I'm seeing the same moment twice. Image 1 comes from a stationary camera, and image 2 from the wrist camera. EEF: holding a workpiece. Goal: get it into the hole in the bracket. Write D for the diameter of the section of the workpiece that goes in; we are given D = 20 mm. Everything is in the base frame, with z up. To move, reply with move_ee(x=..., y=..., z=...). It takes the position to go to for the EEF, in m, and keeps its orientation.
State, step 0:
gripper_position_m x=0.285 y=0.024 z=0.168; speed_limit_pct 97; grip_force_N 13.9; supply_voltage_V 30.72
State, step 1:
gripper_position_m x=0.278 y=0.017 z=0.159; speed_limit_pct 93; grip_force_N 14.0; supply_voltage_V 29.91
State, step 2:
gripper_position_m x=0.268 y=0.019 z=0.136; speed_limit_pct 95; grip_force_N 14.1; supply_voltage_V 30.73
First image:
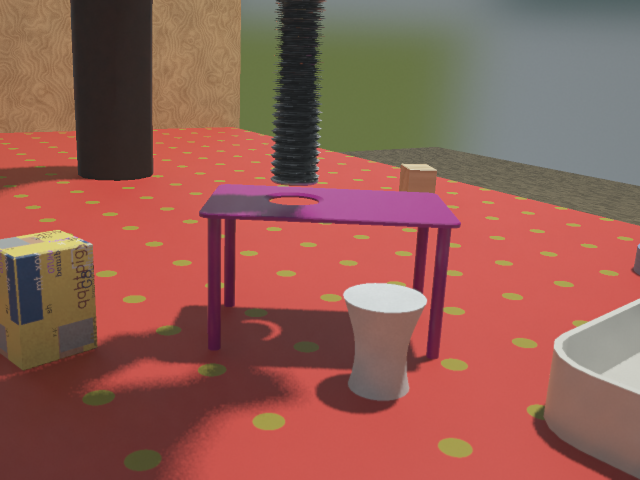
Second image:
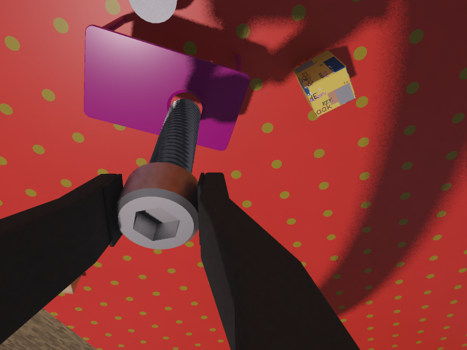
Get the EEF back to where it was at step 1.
move_ee(x=0.278, y=0.017, z=0.159)
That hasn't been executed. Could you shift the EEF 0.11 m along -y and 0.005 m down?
move_ee(x=0.268, y=-0.091, z=0.131)
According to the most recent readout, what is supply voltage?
30.73 V
